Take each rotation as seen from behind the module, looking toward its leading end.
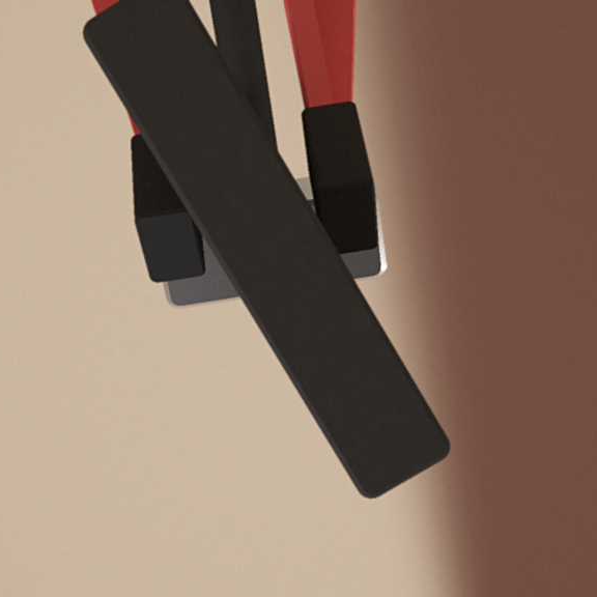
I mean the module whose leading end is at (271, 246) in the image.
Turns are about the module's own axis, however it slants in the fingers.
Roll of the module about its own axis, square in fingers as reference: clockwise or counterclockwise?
Clockwise
